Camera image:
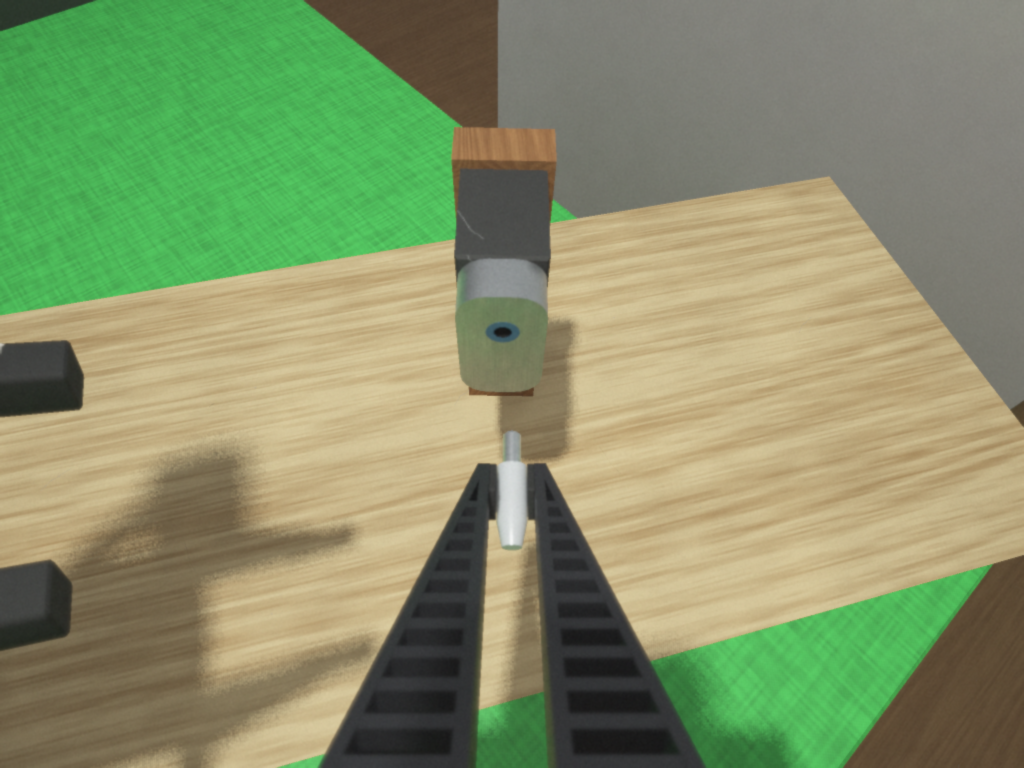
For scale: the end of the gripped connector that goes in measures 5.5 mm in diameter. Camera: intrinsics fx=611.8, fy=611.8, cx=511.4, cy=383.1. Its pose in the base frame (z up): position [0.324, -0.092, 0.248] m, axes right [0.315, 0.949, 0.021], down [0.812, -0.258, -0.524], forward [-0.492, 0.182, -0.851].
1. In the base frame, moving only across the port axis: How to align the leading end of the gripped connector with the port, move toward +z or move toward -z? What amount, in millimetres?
+z, 7 mm
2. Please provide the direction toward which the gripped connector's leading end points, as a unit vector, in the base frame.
[-0.95, 0.31, 0.00]
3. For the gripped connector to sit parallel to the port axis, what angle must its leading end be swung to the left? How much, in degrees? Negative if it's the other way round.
0
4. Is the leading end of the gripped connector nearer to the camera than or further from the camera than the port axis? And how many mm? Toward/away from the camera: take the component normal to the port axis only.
Further, 7 mm
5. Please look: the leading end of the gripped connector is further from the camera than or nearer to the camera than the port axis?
Further
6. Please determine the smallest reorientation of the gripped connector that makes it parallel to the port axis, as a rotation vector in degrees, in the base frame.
[0, 0, 0]
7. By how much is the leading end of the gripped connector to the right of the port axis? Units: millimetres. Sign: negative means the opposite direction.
3
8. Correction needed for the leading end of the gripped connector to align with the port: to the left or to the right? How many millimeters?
Left, 3 mm
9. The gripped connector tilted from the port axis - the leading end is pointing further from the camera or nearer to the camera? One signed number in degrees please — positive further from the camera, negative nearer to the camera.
0
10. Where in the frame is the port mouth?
(502, 332)
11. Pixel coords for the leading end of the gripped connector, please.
(511, 433)
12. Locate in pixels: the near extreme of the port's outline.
(502, 326)
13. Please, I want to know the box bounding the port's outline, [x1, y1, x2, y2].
[493, 326, 511, 337]
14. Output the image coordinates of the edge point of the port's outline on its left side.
(493, 332)
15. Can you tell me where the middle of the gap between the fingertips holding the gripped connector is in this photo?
(511, 478)
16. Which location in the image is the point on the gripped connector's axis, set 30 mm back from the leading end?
(511, 531)
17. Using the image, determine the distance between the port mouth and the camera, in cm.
19.6 cm
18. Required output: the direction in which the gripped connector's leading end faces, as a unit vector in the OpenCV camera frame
[0.00, -0.85, 0.52]
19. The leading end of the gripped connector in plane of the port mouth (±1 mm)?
No
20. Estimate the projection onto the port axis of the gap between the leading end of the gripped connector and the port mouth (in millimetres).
32 mm
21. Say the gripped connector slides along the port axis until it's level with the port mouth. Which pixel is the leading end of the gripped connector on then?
(512, 345)
